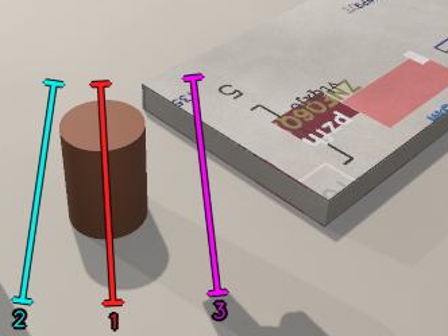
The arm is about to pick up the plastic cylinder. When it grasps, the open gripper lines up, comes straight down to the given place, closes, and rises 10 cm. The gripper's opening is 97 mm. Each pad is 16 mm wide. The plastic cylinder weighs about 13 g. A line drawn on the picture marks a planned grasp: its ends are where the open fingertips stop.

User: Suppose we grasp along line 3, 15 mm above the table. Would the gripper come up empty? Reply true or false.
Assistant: true
